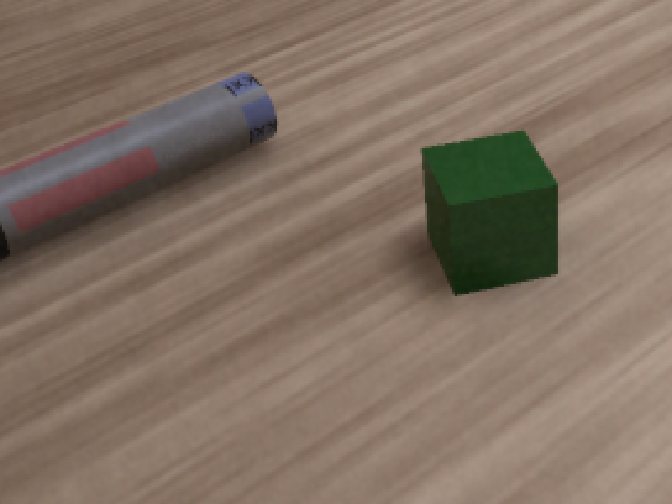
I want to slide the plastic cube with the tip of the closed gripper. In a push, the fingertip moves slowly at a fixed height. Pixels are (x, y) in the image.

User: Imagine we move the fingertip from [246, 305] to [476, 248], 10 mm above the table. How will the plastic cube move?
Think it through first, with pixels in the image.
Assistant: In the image, it goes mostly right.
The center of mass is at [490, 211].
The push's line passes below the center of mass.
Pushing right, below the center of mass, turns it counterclockwise.
Answer: It slides, and turns counterclockwise by about 40° (seen from above).
